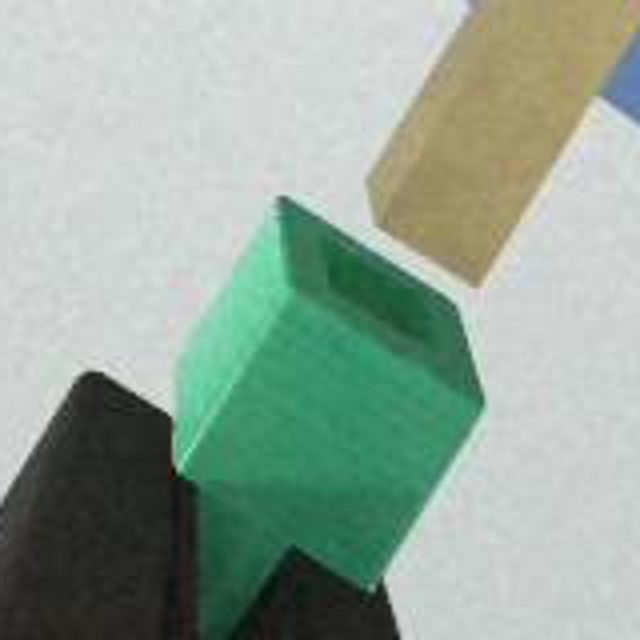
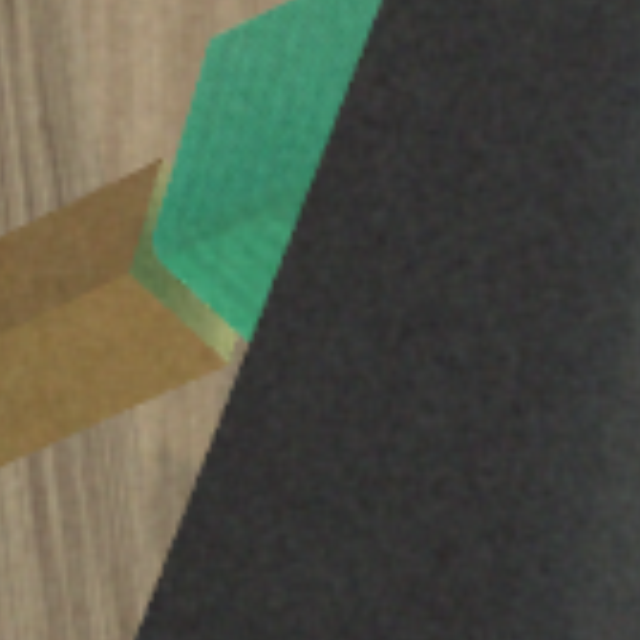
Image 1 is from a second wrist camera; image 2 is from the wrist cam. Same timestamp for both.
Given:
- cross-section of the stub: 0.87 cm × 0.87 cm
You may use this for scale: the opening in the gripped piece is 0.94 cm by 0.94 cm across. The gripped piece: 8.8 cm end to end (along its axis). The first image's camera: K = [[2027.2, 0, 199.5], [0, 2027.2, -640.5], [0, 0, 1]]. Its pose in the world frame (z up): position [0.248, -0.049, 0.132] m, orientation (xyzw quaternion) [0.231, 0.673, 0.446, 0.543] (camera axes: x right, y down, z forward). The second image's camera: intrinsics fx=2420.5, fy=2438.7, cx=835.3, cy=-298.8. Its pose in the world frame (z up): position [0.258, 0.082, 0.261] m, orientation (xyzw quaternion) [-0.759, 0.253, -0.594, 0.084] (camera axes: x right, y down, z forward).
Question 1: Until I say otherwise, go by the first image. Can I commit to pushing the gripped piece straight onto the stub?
Yes. It's lined up and straight, so slide it straight on.
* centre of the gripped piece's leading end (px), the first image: (378, 293)
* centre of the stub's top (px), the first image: (419, 233)
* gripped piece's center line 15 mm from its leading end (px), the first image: (271, 466)
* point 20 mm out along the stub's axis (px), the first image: (278, 464)
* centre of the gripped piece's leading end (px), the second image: (273, 227)
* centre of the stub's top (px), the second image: (195, 260)
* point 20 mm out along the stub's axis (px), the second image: (482, 126)
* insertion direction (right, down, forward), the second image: [-0.86, 0.43, 0.28]
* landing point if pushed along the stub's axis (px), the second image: (198, 262)
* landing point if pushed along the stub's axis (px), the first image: (416, 231)
